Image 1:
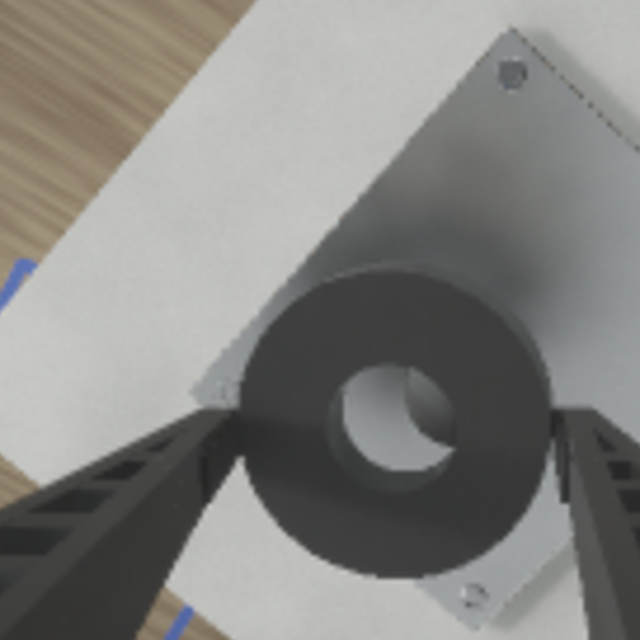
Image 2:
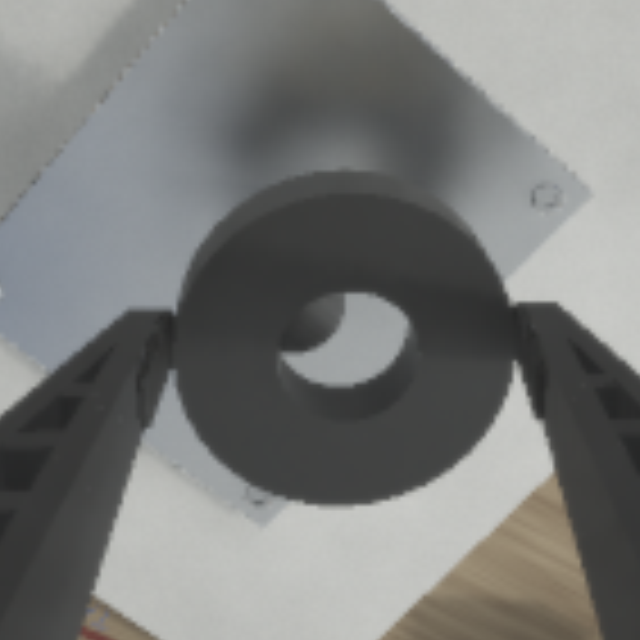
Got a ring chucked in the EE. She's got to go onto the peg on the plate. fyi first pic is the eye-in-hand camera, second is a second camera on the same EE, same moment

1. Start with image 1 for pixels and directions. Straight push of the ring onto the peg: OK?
Not yet. Swing the ring's back end 6° right, pivoting on its leading end. Shift the ring 7.4 mm right. Then slide it straight on.
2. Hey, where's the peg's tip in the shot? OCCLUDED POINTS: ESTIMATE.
(457, 396)
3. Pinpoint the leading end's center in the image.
(404, 411)
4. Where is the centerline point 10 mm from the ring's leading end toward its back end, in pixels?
(392, 428)
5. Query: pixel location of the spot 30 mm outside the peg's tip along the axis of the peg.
(451, 454)
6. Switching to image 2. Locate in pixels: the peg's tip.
(288, 302)
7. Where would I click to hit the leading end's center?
(341, 325)
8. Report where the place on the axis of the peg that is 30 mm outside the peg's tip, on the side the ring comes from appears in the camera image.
(275, 390)
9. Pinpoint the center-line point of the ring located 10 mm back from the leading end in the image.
(348, 355)
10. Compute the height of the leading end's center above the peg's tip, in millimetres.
9.1 mm
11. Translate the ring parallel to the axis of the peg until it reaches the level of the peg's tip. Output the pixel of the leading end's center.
(342, 302)
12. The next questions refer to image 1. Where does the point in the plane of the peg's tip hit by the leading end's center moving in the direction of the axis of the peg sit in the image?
(407, 396)
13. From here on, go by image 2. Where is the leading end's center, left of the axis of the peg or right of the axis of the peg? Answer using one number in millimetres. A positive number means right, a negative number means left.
7.4
